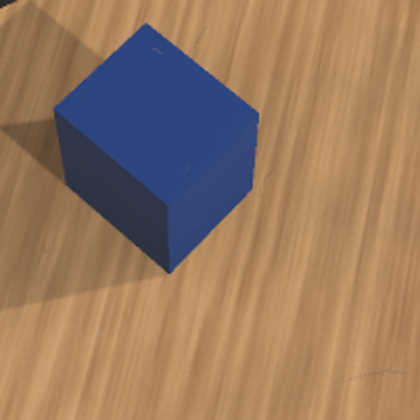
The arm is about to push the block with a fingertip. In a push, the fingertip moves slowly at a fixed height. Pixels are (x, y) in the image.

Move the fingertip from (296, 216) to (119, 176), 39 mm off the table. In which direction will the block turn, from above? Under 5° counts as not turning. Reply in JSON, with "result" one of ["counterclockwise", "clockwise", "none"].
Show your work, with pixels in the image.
In the image, it goes mostly left.
The center of mass is at (157, 151). Projected to the push's height, it's at (157, 135).
The push's line passes below the center of mass.
Pushing left, below the center of mass, turns it clockwise.
Answer: {"result": "clockwise"}
